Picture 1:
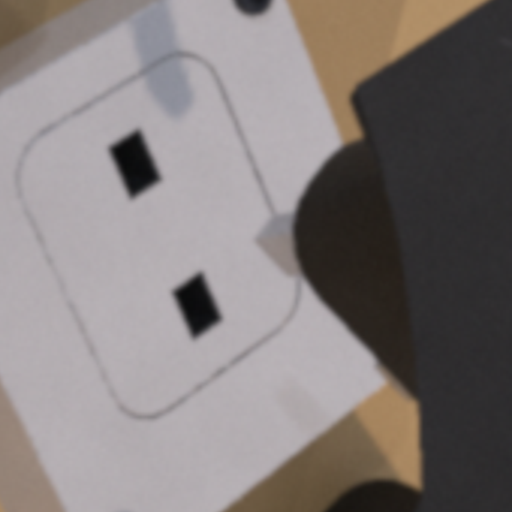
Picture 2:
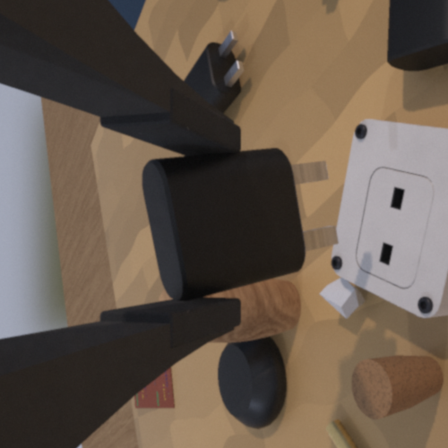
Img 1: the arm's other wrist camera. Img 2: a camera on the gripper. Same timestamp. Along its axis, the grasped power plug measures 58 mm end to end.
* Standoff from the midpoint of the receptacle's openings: 33 mm
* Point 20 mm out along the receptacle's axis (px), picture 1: [254, 247]
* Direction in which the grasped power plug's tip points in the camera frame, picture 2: [0.79, -0.20, 0.58]
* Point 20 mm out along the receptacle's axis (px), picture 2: [353, 224]
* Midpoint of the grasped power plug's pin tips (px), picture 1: [337, 310]
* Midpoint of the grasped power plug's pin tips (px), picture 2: [329, 202]
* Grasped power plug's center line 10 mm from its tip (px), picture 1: [385, 304]
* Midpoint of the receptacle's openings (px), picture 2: [391, 226]
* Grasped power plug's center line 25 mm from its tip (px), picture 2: [266, 214]

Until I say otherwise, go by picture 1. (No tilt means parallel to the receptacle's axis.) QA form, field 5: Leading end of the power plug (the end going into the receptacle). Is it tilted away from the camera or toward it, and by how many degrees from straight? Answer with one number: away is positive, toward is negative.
7°

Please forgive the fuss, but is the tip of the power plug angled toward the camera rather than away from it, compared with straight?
No
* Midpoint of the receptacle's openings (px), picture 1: [166, 235]
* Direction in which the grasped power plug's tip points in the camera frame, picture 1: [-0.47, 0.12, 0.88]

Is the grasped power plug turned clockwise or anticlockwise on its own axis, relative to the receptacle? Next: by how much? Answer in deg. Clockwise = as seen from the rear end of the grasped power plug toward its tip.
Anticlockwise, 16 degrees
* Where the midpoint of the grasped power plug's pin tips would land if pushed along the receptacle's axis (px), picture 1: [186, 283]
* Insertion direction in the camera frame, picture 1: [-0.56, -0.06, 0.83]
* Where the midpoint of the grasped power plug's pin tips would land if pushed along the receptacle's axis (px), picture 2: [396, 207]

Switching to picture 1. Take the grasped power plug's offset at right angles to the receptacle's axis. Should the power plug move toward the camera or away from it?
toward

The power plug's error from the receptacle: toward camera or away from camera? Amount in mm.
Away from camera, 4 mm.
